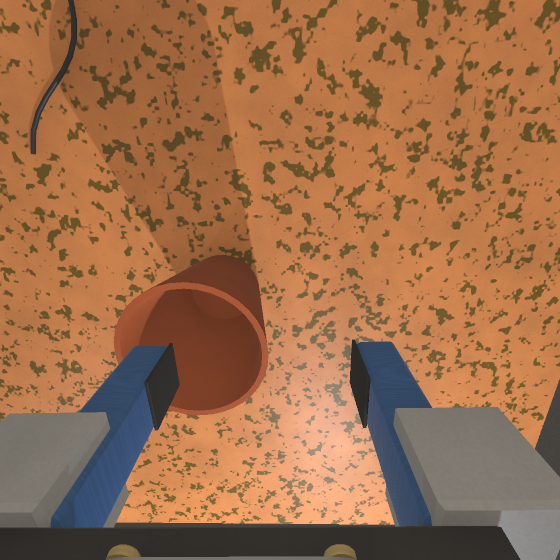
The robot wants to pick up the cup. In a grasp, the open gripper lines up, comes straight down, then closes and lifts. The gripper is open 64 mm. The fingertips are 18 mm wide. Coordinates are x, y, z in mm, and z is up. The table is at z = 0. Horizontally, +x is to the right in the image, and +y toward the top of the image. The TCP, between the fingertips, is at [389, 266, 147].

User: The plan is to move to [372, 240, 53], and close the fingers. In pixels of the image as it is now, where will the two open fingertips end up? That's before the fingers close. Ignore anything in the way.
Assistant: [201, 313] and [295, 311]

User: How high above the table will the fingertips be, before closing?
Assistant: 53 mm

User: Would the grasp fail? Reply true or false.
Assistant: false

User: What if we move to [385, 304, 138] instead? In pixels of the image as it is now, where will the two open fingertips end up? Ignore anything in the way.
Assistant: [160, 256] and [341, 251]

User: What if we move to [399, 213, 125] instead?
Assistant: [223, 427] and [353, 425]

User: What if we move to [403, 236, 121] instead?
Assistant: [229, 383] and [363, 381]

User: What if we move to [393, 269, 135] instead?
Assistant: [193, 338] and [353, 335]

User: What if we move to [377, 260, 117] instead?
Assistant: [171, 335] and [309, 332]

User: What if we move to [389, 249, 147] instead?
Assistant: [181, 399] and [347, 397]

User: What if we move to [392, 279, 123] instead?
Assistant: [197, 303] and [347, 299]

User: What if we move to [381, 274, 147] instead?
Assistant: [149, 343] and [327, 339]
